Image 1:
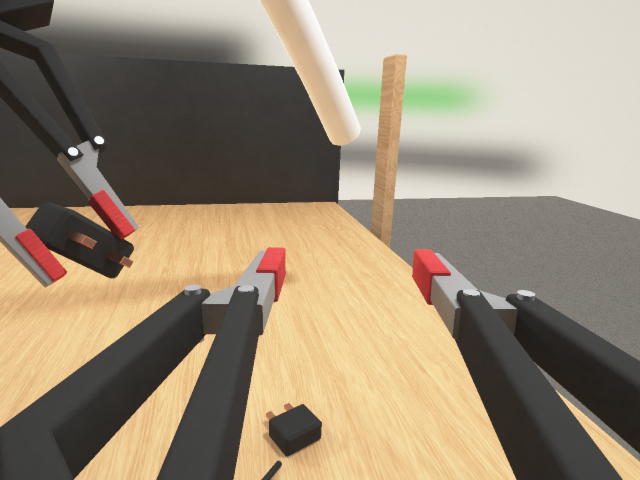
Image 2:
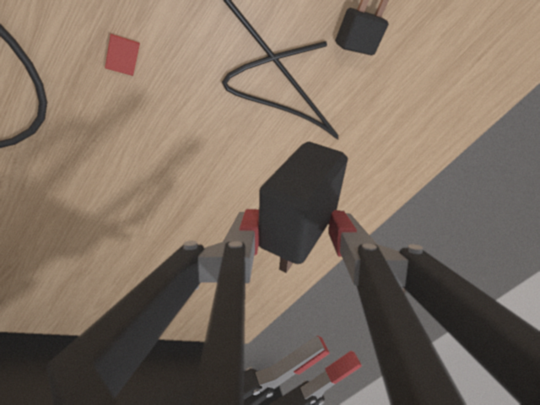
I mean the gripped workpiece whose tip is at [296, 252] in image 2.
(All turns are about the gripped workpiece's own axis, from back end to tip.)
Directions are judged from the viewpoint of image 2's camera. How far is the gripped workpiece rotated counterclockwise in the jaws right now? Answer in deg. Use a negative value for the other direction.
-28.3
